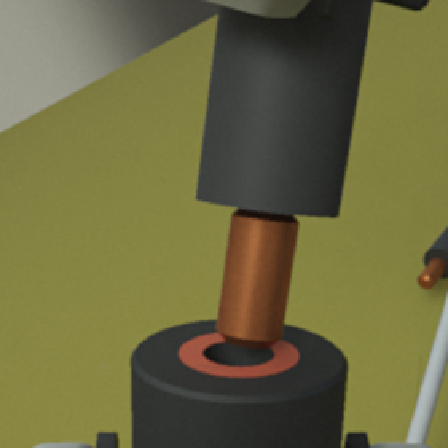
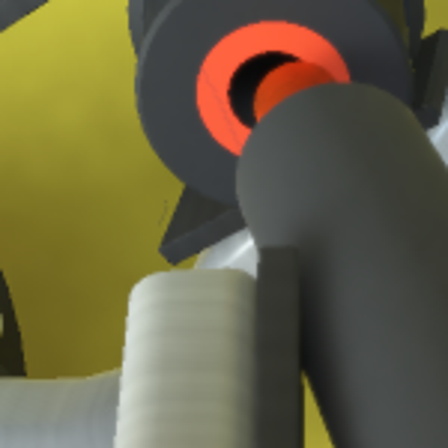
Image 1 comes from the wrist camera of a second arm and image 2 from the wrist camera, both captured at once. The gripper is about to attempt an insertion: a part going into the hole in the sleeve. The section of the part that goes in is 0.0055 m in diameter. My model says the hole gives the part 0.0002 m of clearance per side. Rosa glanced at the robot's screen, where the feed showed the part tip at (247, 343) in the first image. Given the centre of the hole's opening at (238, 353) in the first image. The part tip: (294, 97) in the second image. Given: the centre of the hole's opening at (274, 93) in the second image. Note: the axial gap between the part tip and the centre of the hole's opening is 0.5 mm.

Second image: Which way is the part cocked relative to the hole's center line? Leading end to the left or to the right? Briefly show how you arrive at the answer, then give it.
Leading end at (294, 97)
30 mm back along its center line: (420, 344)
If it were straight, that would be at (294, 355)
The difference has a component of 126.4 px to the right
At about 20.76 px/mm, that's 126.4 / 20.76 = 6.1 mm
Its back end leans asin(6.1 / 30) = 12° that way, so its leading end points to the left
=> left
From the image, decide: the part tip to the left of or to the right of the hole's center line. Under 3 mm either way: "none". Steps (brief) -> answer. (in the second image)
Leading end at (294, 97), hole at (274, 93)
Gap along the axis ≈ 0.5 mm
Pushed straight in, it lands at (294, 93)
Its miss has a component of 20.7 px to the right
Scale that way ≈ 15.86 px/mm
Offset = 20.7 / 15.86 = 1.3 mm
=> none
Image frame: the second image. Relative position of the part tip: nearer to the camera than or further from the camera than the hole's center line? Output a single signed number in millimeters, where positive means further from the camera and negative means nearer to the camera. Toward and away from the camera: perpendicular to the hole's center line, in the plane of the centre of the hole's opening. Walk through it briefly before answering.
The second image: leading end at (294, 97), hole at (274, 93)
The first image: leading end at (247, 343), hole at (238, 353)
Let g be the gap along the axis, d the offset away from the second image's camera, and s the offset to the right in the second image
s ≈ 1.3 mm
In the second image it looks 0.2 mm out along the axis: 0.41 g + 0.91 d - 0.01 s = 0.2
In the first image it looks 0.9 mm out along the axis: 0.93 g - 0.21 d + 0.31 s = 0.9
Solving: g = 0.5 mm, d = 0.0 mm
=> 0.0
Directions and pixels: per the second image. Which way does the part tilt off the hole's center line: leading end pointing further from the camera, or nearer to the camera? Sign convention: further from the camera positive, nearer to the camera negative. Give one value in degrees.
1
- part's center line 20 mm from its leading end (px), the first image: (283, 90)
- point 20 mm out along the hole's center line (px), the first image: (246, 99)
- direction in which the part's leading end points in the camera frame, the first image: [-0.12, 0.96, 0.25]
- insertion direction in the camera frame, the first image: [0.00, 0.91, 0.41]
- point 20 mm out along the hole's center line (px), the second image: (269, 248)
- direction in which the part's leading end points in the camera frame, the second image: [-0.20, -0.44, 0.87]
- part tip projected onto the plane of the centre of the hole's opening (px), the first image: (247, 349)
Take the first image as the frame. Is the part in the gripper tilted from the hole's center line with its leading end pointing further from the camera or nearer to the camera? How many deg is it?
nearer, 10°
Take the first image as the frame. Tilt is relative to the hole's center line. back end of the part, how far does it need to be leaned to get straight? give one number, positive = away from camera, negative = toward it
-10°
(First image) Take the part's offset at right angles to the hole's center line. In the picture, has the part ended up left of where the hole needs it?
No
